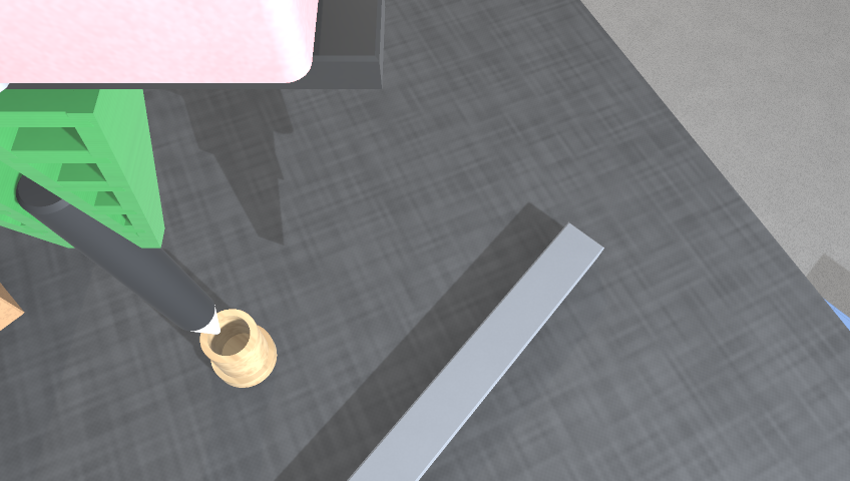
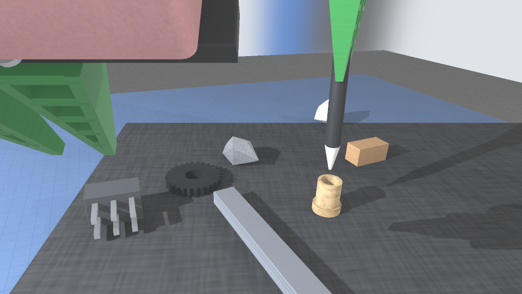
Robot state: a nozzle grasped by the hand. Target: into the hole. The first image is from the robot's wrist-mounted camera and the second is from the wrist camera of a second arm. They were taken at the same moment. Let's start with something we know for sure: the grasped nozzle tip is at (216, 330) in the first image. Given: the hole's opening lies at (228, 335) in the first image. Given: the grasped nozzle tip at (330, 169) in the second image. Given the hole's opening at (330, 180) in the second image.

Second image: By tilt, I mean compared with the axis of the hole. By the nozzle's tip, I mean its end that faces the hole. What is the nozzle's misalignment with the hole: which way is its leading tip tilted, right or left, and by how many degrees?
Right, 2 degrees

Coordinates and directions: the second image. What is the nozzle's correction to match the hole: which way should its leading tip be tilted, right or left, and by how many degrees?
Left, 2 degrees

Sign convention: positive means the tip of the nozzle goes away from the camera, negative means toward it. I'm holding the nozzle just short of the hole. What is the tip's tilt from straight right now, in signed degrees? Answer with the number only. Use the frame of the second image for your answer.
-3

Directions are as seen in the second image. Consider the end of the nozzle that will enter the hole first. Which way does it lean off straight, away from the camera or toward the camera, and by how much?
Toward the camera, 3°

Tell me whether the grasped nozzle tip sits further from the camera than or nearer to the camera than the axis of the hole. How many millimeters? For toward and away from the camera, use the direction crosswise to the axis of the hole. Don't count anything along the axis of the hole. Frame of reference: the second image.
further, 1.6 mm

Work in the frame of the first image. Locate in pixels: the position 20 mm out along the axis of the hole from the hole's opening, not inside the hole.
(212, 315)

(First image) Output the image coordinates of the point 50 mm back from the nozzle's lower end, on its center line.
(153, 275)

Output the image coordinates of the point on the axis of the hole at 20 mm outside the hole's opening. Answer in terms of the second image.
(333, 157)

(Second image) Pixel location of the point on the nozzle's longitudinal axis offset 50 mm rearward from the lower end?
(336, 106)

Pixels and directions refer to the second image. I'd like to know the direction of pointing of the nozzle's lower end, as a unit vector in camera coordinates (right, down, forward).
[-0.02, 0.93, 0.38]

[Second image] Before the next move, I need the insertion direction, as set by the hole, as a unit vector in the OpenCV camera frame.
[-0.04, 0.90, 0.43]

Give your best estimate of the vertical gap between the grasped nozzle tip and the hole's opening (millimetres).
9.0 mm

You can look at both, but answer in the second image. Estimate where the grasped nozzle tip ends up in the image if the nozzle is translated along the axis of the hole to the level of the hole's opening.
(328, 179)

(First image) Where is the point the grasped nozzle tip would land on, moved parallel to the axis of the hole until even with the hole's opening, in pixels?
(223, 339)

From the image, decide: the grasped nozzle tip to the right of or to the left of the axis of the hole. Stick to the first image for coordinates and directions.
left

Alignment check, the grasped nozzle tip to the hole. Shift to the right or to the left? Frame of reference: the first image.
right
